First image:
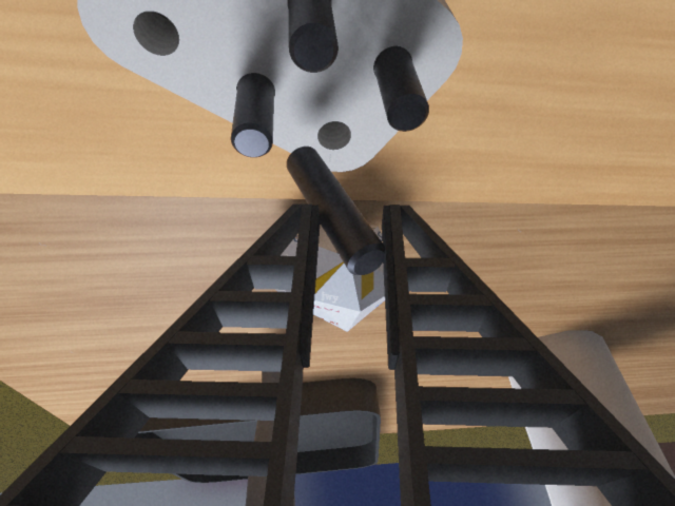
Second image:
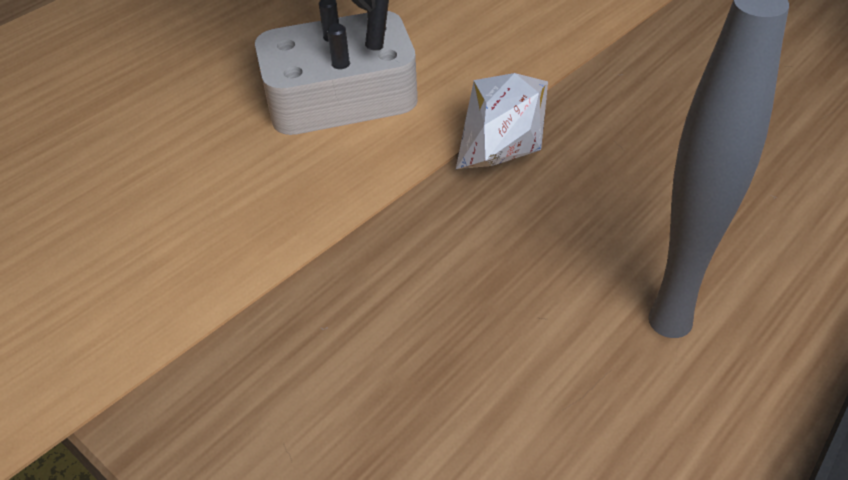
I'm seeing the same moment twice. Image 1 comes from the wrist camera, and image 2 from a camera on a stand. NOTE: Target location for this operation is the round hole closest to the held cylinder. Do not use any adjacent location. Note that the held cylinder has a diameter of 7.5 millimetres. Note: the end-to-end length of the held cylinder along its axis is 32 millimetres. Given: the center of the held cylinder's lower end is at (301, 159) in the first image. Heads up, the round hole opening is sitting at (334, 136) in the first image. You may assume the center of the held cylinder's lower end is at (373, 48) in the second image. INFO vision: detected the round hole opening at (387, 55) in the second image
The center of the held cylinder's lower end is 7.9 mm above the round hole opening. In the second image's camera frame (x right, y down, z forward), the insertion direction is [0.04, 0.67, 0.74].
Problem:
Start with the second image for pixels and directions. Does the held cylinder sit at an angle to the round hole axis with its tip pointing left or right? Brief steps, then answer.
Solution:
Tip at (373, 48)
10 mm back along its center line: (376, 23)
If it were straight, that would be at (371, 27)
The difference has a component of 5.0 px right
At about 2.52 px/mm, that's 5.0 / 2.52 = 2.0 mm
Its tail end leans asin(2.0 / 10) = 12° that way, so its tip points left
Final answer: Left
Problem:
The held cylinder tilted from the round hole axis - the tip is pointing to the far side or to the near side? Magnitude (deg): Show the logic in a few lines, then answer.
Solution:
If it were straight, the held cylinder would be seen about 55° from end-on
It's seen about 72° from end-on
Its tail end leans 72 - 55 = 17° to the far side, so its tip points to the near side
Final answer: 17° to the near side
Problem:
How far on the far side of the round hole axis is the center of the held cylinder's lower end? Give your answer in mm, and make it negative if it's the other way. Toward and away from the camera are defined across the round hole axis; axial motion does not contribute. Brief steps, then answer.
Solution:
The second image: tip at (373, 48), round hole at (387, 55)
The first image: tip at (301, 159), round hole at (334, 136)
Let g be the gap along the axis, d the offset away from the second image's camera, and s the offset to the right in the second image
s ≈ -5.4 mm
In the second image it looks 3.1 mm out along the axis: 0.81 g + 0.58 d + 0.01 s = 3.1
In the first image it looks 4.0 mm out along the axis: 0.59 g - 0.5 d + 0.63 s = 4.0
Solving: g = 7.9 mm, d = -5.5 mm
Final answer: -5.5
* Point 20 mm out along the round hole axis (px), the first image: (341, 196)
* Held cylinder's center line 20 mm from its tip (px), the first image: (339, 217)
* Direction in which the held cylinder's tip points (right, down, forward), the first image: [-0.41, -0.68, 0.60]
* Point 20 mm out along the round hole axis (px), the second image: (384, 13)
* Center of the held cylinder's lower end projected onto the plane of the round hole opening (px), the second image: (375, 64)
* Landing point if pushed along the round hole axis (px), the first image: (300, 137)
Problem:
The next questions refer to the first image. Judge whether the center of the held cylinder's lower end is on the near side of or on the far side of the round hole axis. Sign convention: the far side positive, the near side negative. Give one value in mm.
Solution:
-0.3
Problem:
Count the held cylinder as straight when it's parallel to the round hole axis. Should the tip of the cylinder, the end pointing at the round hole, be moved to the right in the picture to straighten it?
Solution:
Yes
